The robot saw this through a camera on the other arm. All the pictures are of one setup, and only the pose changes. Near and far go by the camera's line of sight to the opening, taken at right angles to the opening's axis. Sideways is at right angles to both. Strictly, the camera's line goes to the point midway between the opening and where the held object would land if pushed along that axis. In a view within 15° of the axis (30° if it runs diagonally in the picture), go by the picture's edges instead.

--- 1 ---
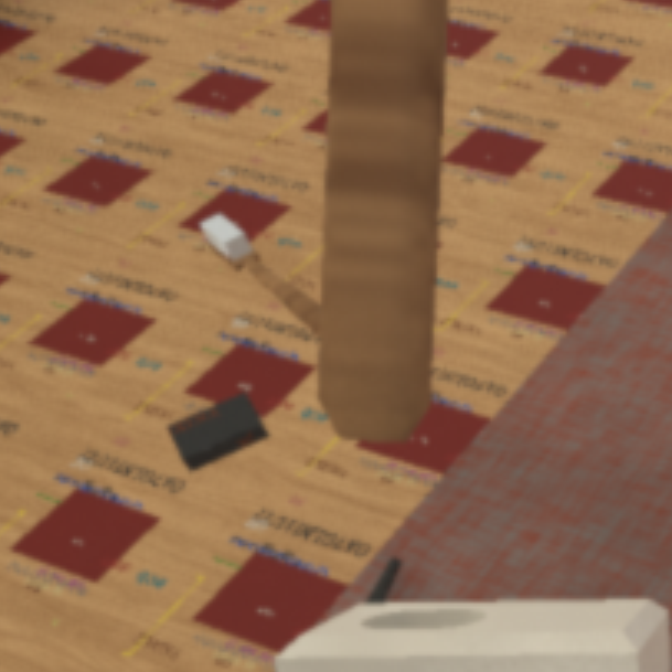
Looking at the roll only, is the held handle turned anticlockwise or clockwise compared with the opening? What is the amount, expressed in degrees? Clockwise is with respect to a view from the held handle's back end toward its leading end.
0°
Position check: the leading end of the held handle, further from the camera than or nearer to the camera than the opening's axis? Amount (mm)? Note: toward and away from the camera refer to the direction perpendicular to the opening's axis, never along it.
5.4 mm further
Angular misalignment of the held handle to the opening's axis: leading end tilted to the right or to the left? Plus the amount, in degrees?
5° left
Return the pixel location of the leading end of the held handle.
(372, 439)
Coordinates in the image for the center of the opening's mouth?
(425, 619)

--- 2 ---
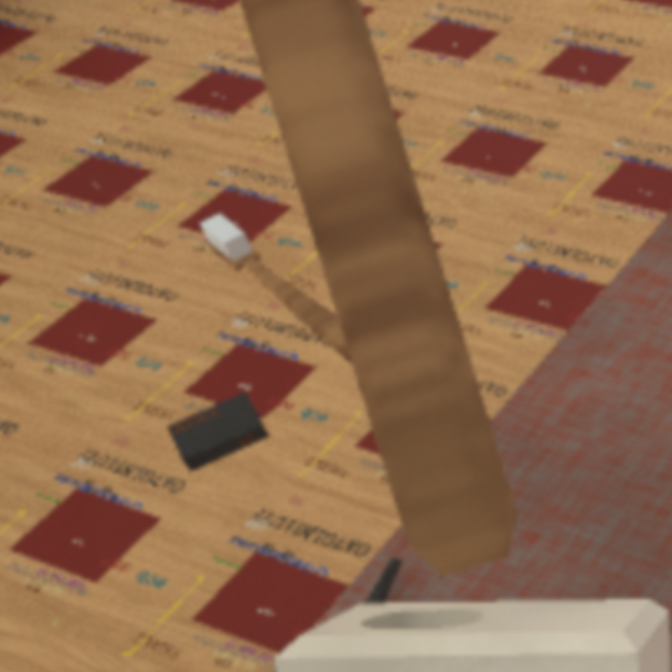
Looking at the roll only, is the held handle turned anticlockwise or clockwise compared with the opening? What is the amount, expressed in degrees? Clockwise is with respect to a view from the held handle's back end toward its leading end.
2° anticlockwise
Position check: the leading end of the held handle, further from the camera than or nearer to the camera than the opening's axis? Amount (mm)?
2.5 mm nearer
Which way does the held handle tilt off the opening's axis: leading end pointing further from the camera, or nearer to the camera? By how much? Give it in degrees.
11° nearer
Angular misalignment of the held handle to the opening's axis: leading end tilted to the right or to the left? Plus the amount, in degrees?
13° right
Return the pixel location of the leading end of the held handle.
(475, 566)
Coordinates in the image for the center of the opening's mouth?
(425, 619)

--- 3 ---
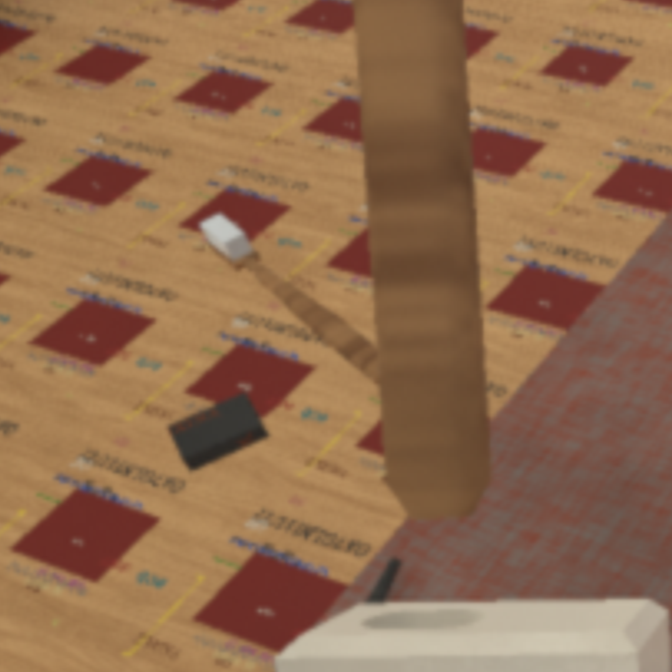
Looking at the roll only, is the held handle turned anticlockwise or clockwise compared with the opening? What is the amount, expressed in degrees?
3° clockwise
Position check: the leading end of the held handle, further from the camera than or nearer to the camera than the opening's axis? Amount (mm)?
8.2 mm further
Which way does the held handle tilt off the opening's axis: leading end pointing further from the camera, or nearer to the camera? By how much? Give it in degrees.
2° nearer
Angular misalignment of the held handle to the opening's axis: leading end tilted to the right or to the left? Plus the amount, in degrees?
1° right
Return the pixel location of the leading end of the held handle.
(441, 516)
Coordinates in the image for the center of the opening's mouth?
(425, 619)

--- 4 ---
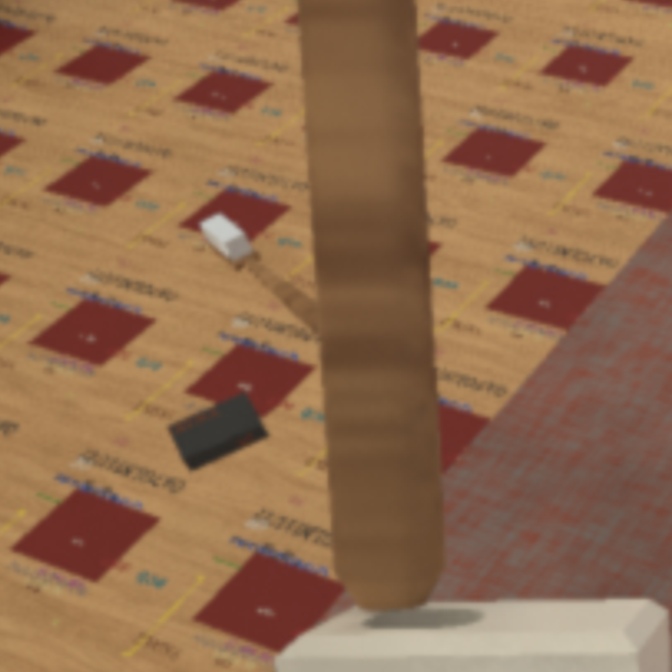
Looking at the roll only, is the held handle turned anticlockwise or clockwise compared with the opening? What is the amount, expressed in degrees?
0°
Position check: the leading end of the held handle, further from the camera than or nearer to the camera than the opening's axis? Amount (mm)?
3.9 mm further
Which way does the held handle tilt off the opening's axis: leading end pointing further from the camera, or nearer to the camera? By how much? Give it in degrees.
0°
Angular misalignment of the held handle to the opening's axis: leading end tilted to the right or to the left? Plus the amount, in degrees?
0°
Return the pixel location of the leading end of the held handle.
(392, 605)
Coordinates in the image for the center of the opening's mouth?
(425, 619)

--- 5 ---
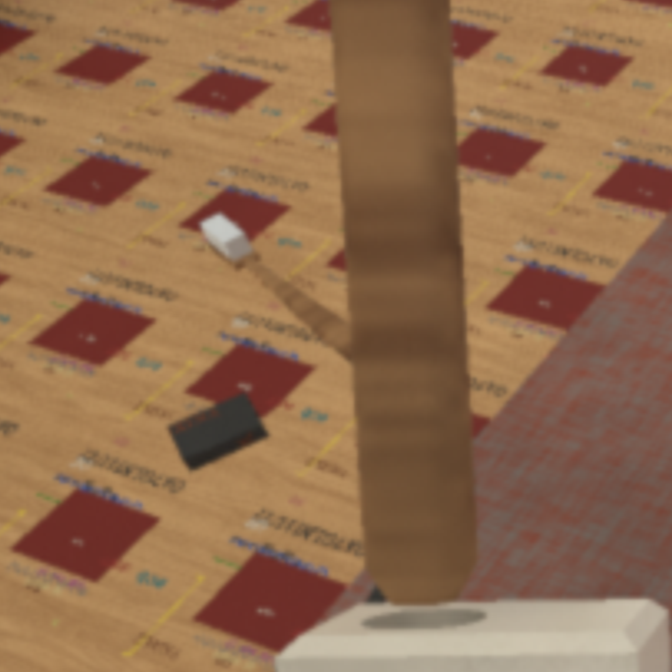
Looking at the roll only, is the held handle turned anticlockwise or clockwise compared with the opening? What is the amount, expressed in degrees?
0°
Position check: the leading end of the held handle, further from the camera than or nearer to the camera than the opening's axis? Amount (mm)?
0.0 mm
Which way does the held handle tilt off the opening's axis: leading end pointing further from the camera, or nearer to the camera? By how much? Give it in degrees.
0°
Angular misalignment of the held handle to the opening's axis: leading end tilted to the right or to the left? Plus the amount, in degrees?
0°
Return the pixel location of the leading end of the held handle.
(424, 601)
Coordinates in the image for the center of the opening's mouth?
(425, 619)

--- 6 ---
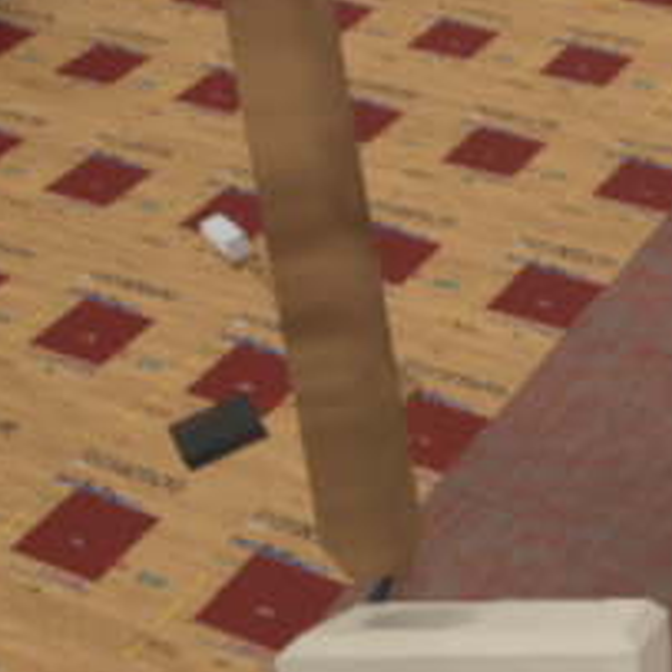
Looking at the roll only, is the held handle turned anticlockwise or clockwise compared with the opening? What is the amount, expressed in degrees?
19° clockwise
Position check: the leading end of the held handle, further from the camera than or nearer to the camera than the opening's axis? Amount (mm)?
5.1 mm further
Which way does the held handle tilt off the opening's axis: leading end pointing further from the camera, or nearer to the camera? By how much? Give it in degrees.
3° nearer
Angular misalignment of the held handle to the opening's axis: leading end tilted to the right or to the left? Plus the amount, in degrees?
6° right
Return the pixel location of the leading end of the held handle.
(378, 574)
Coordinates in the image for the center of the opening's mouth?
(425, 619)

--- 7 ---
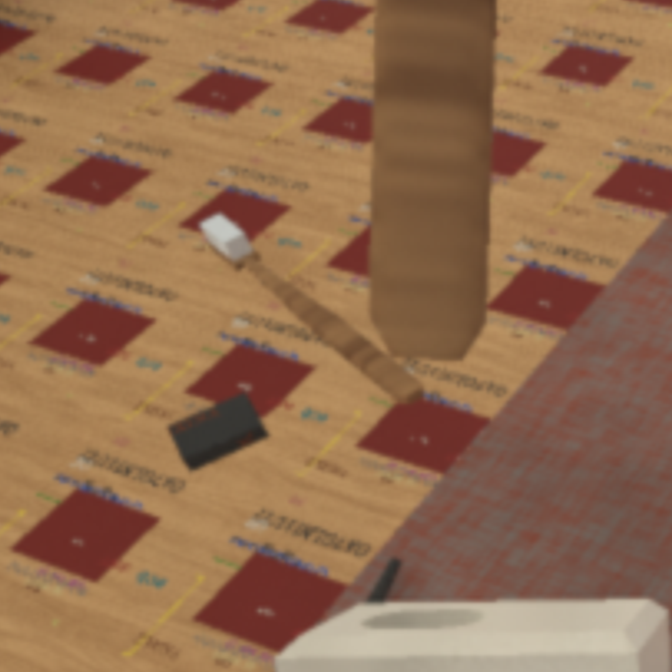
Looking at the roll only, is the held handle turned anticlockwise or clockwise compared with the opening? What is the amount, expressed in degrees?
14° anticlockwise
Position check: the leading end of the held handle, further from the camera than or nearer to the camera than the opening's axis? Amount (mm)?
0.2 mm further
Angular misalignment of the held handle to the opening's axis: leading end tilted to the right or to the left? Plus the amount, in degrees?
4° left
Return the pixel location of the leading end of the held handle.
(427, 358)
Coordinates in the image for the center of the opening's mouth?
(425, 619)

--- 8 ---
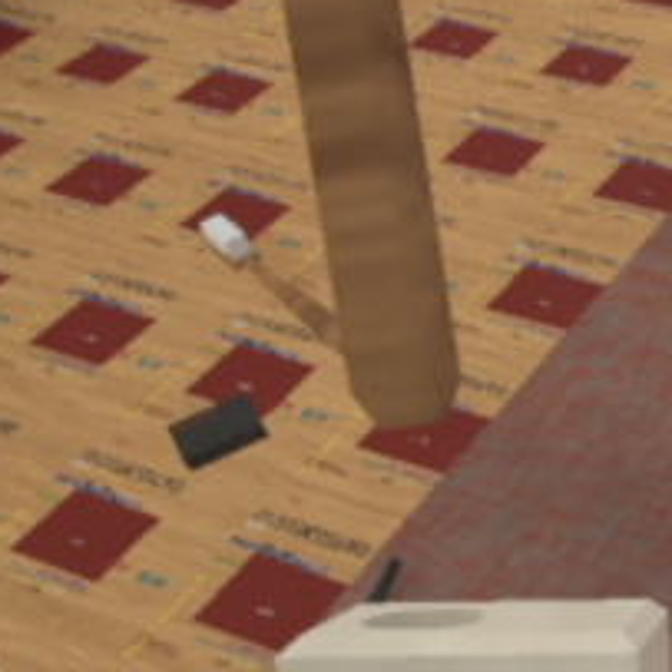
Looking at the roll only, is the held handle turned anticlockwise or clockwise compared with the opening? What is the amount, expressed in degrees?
10° clockwise
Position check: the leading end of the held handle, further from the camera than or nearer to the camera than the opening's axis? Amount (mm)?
0.1 mm nearer
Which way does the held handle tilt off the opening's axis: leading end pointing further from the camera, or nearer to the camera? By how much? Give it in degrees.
3° nearer
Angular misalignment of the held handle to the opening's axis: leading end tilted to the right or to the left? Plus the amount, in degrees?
6° right
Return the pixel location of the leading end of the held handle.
(413, 425)
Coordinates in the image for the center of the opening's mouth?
(425, 619)
